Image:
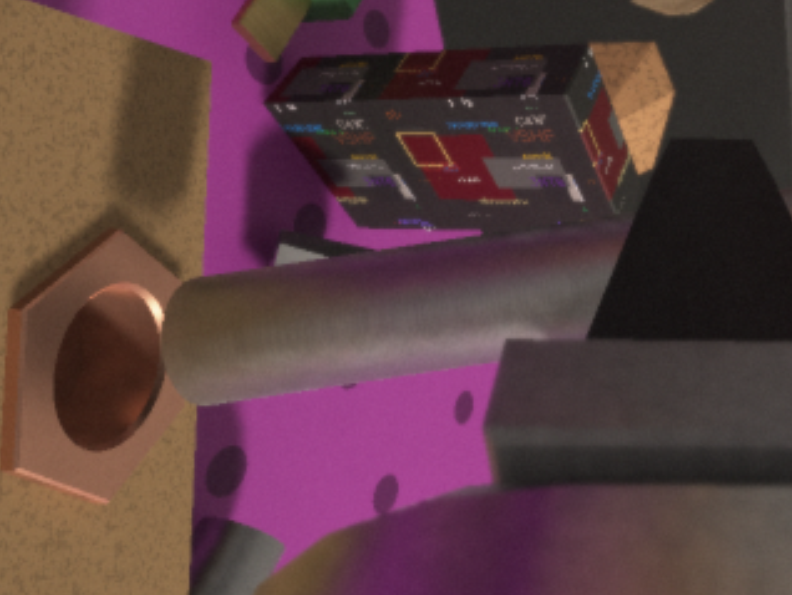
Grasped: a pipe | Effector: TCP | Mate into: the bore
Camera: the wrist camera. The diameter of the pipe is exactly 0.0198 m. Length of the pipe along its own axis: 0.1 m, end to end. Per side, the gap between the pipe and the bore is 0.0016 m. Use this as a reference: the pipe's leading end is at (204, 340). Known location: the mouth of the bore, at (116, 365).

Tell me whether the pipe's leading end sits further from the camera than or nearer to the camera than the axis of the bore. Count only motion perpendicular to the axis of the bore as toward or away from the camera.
Further
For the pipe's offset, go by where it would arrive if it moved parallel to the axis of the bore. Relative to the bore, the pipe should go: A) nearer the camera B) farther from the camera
A
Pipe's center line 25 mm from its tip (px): (363, 316)
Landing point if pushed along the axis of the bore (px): (135, 339)
